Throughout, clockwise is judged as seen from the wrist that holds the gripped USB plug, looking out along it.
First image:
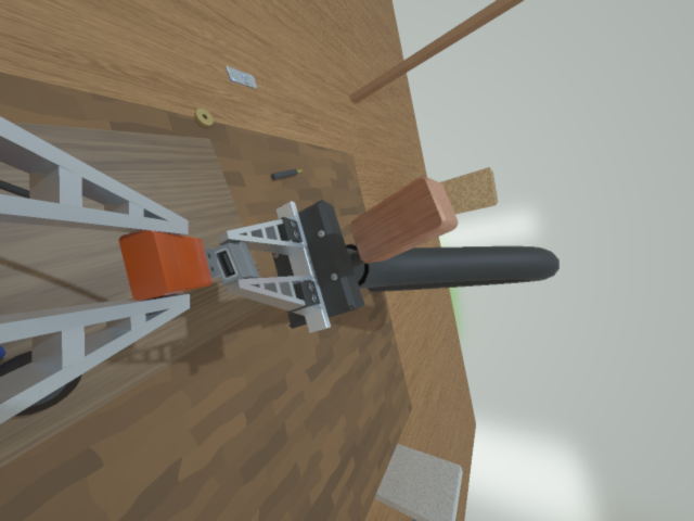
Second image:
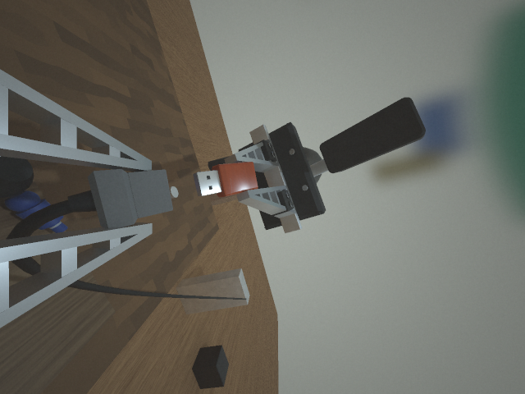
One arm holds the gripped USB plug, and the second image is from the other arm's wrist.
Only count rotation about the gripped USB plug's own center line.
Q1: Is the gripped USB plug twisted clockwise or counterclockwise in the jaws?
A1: Counterclockwise

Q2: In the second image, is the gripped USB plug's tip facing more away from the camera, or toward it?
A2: Toward
